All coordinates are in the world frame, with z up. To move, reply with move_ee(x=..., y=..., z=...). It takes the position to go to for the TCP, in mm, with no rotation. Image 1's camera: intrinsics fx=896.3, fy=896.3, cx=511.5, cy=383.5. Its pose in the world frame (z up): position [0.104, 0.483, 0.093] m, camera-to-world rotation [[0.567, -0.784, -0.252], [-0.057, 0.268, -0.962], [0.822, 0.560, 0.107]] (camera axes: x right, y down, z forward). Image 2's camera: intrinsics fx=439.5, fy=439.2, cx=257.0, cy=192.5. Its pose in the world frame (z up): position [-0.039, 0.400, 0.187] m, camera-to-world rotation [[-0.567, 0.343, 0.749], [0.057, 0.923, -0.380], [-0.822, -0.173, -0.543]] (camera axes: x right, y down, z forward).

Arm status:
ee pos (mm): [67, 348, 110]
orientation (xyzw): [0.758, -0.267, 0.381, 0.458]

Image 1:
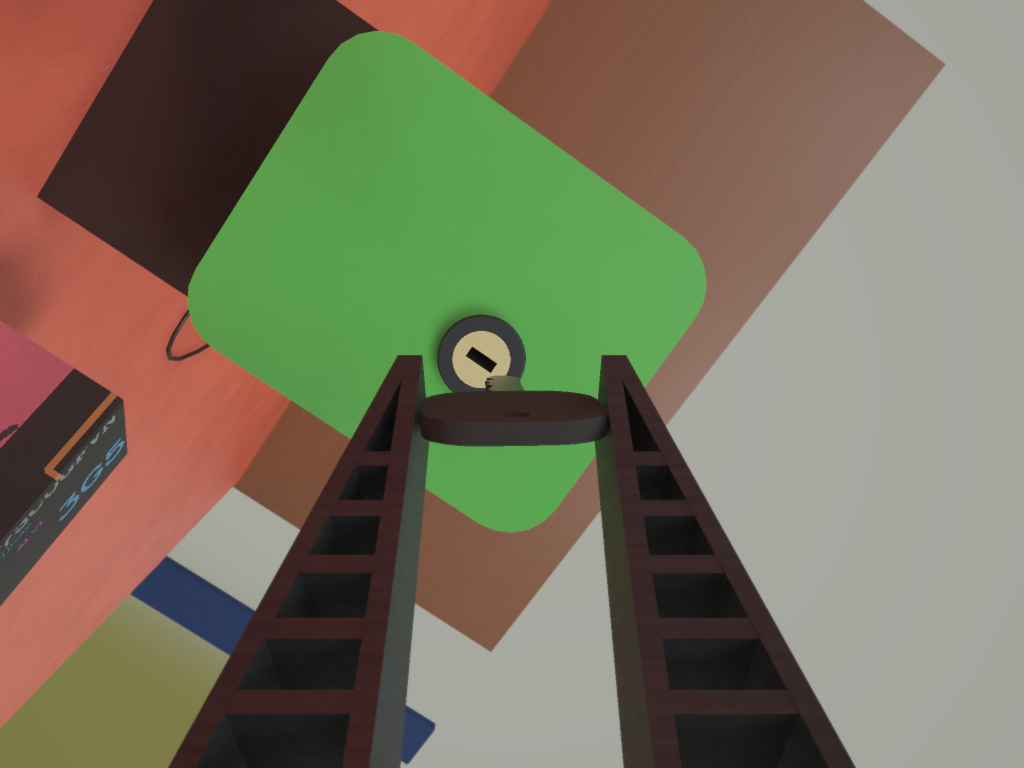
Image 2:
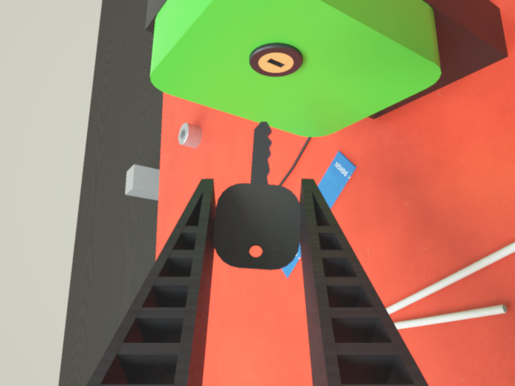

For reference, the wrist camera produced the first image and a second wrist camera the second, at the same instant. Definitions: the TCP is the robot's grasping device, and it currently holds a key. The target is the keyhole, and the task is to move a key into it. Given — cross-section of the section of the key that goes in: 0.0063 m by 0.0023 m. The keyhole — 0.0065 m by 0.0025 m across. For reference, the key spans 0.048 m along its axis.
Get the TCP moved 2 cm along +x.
move_ee(x=87, y=348, z=110)

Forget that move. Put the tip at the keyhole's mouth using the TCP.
move_ee(x=62, y=325, z=106)
